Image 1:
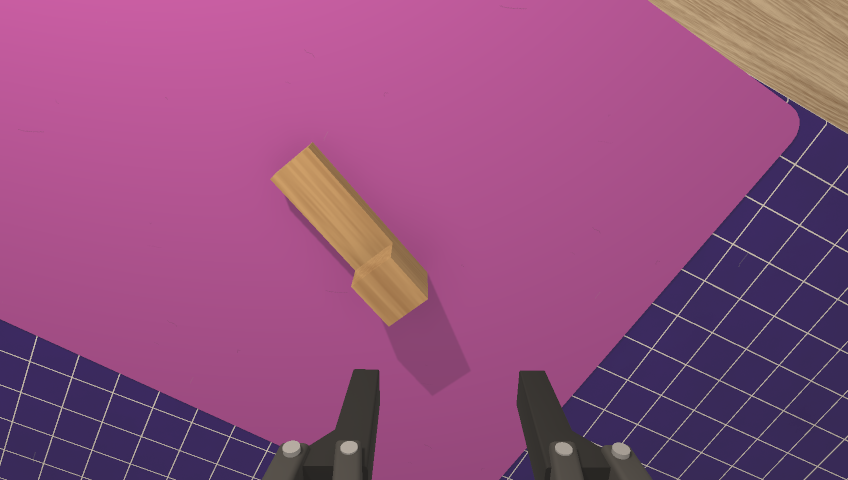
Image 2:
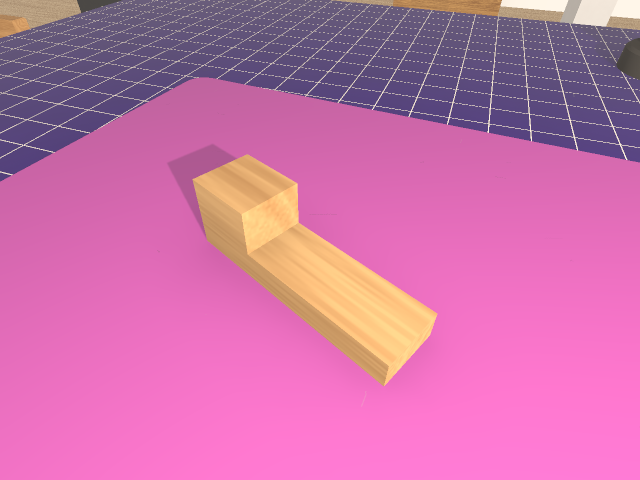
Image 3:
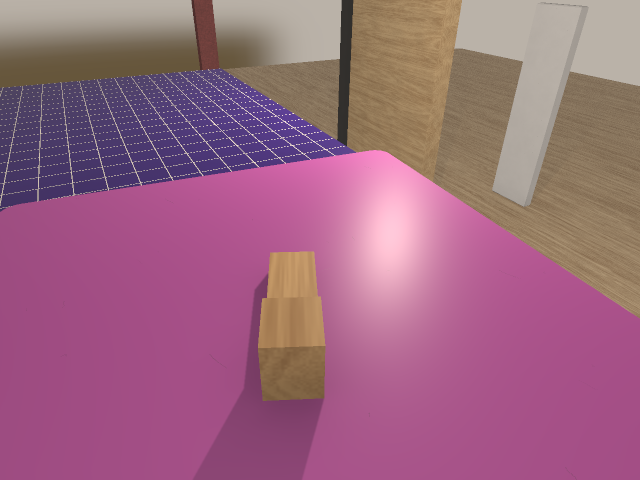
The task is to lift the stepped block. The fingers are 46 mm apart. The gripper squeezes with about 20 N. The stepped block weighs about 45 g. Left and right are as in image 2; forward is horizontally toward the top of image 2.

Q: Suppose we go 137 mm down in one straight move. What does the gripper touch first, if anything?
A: Nothing
